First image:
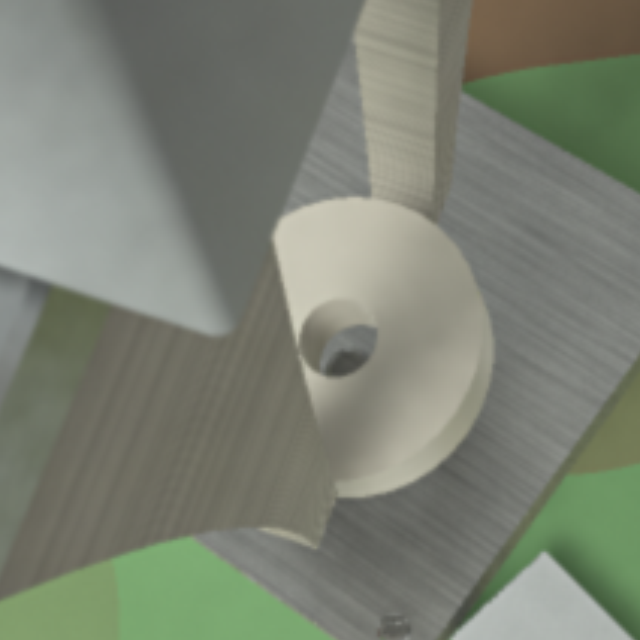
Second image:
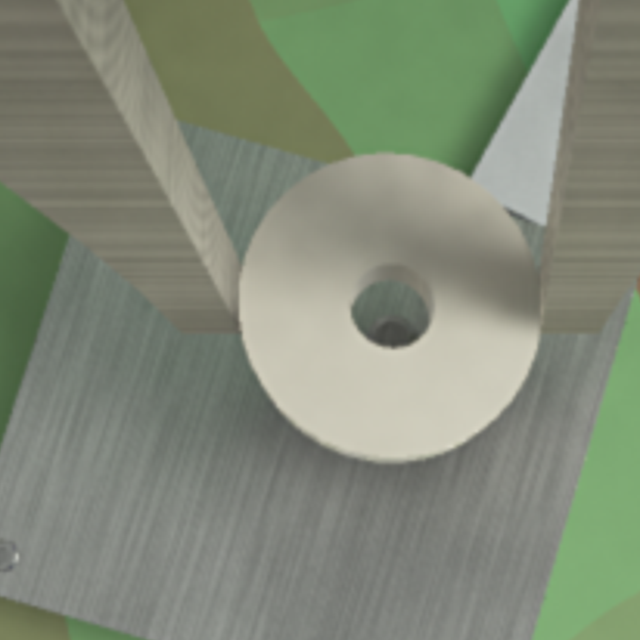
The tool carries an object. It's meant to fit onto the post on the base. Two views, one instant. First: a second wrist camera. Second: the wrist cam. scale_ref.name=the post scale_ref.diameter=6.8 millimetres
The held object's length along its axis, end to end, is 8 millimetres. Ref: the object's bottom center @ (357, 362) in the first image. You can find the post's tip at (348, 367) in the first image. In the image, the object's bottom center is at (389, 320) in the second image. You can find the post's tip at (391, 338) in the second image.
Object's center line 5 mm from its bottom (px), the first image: (345, 347)
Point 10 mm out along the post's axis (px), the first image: (335, 332)
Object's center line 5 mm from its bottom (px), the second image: (391, 311)
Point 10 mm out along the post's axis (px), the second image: (385, 314)
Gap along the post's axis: 2.7 mm
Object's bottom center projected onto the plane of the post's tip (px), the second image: (391, 326)
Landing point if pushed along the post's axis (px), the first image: (360, 371)

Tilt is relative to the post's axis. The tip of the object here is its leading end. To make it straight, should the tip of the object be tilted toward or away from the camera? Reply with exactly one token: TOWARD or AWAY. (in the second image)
TOWARD

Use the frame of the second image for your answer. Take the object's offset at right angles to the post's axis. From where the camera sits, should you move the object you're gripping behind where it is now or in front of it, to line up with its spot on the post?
In front

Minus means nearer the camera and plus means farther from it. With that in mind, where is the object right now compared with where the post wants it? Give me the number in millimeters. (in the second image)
+1.5 mm

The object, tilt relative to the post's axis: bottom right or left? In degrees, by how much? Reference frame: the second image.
Left, 5°

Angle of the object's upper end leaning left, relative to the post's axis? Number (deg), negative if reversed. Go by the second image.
-5
